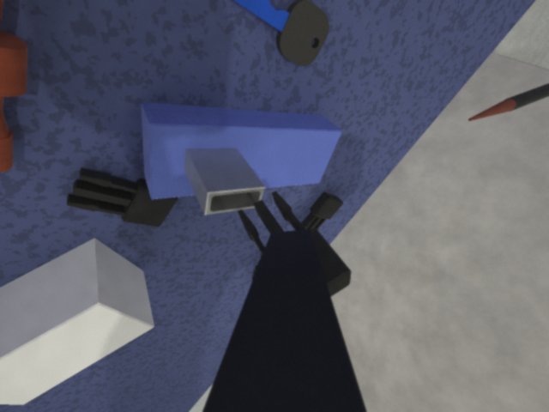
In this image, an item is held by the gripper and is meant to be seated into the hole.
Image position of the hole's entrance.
(236, 201)

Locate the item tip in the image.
(258, 206)

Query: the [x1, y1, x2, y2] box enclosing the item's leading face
[237, 190, 278, 221]

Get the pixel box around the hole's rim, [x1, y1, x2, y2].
[209, 190, 261, 212]

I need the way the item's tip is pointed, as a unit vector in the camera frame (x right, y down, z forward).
[-0.46, -0.63, 0.62]

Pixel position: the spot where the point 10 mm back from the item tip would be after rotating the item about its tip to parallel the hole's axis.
(271, 225)

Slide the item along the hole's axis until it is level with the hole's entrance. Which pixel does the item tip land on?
(256, 202)

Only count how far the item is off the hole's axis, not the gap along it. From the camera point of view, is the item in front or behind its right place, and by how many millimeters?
Behind, 6 mm

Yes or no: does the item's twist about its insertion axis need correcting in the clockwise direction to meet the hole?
Yes

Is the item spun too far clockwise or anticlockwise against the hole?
anticlockwise

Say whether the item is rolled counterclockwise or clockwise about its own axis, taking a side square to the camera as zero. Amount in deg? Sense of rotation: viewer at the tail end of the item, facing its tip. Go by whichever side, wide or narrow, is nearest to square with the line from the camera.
clockwise, 8°

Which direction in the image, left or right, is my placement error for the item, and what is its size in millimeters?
Right, 6 mm

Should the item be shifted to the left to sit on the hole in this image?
Yes
